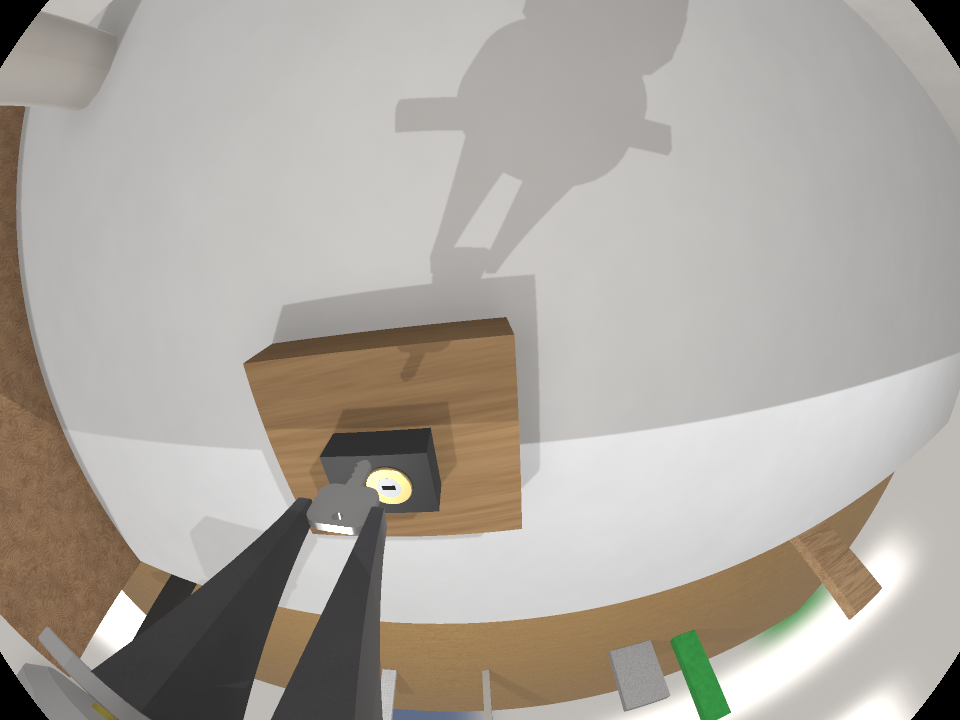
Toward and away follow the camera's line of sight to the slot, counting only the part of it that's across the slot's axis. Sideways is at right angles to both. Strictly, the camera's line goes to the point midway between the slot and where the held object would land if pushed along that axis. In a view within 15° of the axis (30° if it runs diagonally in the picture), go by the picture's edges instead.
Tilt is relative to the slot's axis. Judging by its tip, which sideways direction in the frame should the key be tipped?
Left

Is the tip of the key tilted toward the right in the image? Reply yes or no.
yes

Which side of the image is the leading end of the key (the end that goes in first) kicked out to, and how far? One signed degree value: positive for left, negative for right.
-3°

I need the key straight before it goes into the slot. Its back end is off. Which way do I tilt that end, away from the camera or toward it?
Away from the camera.

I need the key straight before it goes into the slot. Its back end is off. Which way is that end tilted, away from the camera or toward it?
Toward the camera.

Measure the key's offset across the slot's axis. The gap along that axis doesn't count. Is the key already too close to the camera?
Yes

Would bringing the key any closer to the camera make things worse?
Yes

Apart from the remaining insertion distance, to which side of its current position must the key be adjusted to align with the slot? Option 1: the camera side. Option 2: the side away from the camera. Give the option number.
2

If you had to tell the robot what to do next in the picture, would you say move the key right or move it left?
I'd say move it right.

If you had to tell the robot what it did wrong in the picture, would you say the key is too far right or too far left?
I'd say it's too far left.
